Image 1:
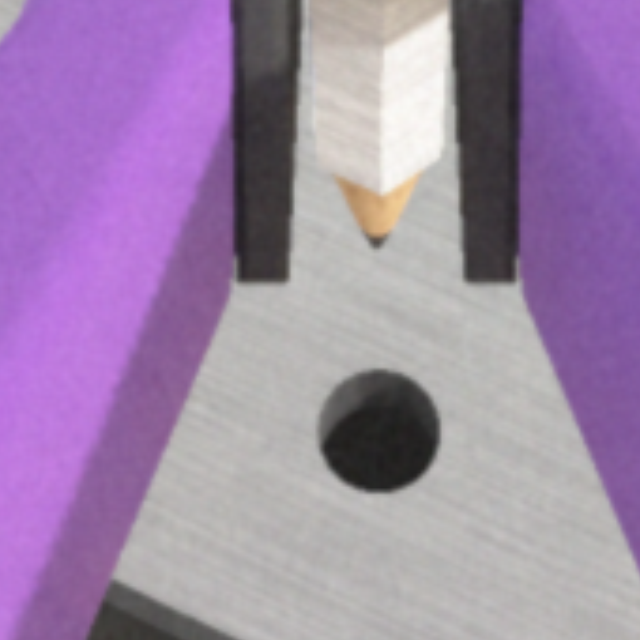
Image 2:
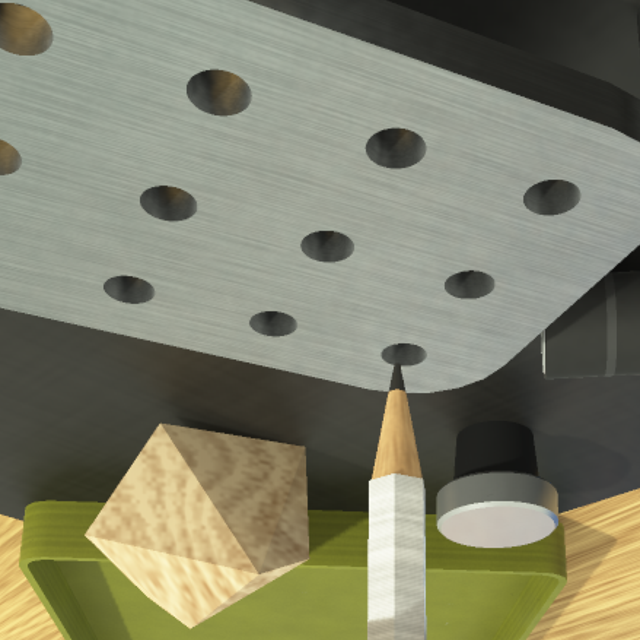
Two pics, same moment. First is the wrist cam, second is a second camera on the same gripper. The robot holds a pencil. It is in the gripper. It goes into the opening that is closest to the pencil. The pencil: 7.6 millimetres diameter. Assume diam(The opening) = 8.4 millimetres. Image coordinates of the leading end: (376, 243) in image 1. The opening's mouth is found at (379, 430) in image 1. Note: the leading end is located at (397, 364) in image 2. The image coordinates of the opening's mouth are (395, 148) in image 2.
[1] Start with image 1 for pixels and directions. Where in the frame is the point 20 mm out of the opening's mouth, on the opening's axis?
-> (379, 328)
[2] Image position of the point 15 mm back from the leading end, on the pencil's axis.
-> (376, 141)
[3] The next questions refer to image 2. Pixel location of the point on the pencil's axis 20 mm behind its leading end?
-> (397, 508)
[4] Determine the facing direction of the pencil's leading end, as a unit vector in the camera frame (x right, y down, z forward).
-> [0.00, -0.94, 0.35]
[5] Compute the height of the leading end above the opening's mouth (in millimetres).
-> 33.5
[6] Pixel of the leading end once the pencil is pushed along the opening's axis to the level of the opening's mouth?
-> (397, 150)
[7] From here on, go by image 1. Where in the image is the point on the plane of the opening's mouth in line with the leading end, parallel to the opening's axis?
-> (376, 425)
